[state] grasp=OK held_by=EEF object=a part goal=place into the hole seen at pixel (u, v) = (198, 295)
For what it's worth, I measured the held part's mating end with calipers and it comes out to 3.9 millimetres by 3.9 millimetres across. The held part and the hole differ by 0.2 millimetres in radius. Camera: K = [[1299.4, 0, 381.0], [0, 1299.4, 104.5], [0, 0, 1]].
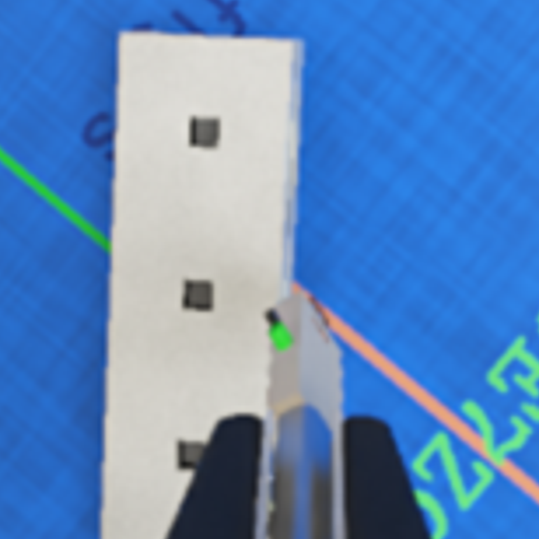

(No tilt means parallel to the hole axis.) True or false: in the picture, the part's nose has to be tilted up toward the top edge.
False
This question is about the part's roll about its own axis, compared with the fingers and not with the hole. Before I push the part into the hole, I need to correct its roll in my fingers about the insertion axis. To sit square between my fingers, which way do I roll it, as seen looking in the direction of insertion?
Clockwise
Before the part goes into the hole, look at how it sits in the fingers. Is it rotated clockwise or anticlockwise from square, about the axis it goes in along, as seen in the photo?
It's rotated anticlockwise from square.
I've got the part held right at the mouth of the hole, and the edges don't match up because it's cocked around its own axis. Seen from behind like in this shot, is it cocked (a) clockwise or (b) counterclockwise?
b
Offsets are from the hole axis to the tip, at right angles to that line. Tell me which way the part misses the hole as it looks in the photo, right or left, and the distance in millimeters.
Right, 17.5 millimeters
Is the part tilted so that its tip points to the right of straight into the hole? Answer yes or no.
no
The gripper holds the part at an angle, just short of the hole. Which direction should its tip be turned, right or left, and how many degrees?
Right, 10 degrees
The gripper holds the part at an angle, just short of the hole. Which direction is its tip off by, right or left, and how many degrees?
Left, 10 degrees
